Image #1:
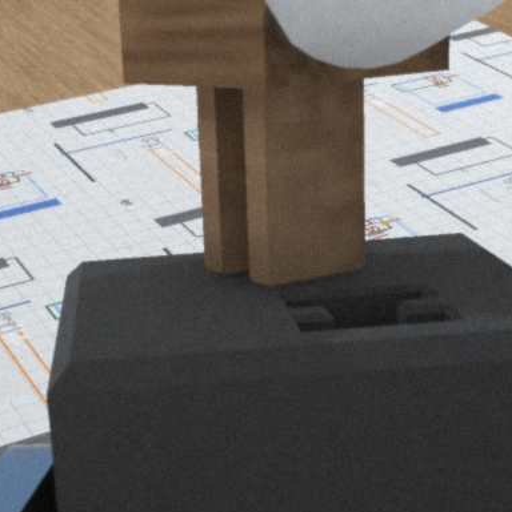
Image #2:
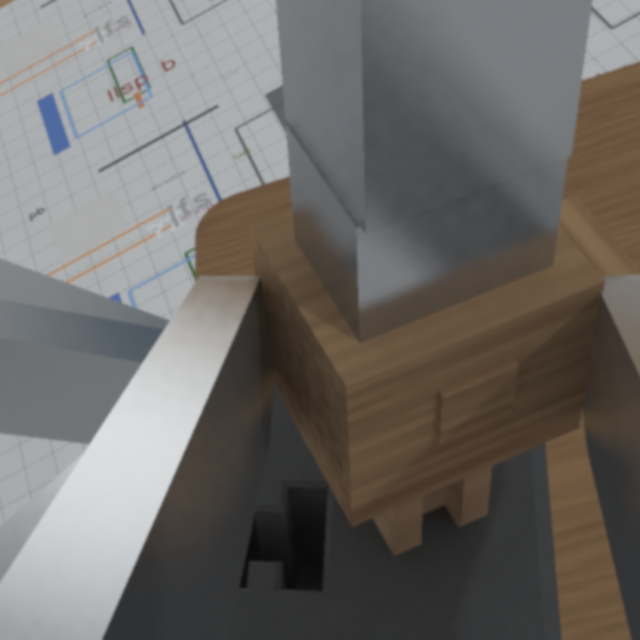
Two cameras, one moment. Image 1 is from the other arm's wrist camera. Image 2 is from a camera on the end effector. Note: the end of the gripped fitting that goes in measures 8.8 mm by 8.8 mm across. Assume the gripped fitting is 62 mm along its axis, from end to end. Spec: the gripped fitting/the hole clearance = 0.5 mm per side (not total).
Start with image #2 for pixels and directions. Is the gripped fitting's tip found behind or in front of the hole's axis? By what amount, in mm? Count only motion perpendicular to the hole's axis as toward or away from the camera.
2.7 mm behind
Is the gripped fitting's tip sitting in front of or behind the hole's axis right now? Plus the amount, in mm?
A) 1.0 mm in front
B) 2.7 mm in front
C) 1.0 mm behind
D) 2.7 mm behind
D
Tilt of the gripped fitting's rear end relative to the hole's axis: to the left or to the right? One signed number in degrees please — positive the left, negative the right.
0
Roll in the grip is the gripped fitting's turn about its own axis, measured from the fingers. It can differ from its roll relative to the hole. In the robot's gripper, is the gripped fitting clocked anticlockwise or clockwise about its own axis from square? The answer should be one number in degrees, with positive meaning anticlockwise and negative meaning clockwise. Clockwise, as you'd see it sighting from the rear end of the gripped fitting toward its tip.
+28
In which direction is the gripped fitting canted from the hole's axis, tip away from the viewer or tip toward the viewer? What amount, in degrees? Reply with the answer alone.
1° away
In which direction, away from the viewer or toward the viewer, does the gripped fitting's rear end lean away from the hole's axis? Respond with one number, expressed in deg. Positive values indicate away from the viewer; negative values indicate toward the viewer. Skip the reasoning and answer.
-1
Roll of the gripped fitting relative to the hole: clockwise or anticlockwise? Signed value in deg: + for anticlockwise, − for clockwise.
+28
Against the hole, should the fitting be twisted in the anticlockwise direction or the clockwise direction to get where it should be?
clockwise
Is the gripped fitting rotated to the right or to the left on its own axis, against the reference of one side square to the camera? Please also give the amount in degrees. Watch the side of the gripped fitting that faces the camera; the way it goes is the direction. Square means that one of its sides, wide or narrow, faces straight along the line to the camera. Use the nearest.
29° right
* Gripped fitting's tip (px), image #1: x=283, y=269
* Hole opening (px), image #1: x=365, y=306
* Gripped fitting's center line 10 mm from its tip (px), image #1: x=280, y=137
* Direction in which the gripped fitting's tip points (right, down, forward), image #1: [0.06, 0.95, 0.30]
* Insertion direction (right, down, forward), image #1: [0.07, 0.95, 0.31]
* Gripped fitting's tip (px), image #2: x=416, y=496
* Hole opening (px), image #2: x=267, y=533
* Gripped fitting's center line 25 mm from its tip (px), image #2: x=420, y=313
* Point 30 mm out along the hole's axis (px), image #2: x=234, y=308
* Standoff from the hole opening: 0.2 mm
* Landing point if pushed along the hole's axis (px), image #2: x=416, y=497
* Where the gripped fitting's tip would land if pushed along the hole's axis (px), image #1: x=283, y=271
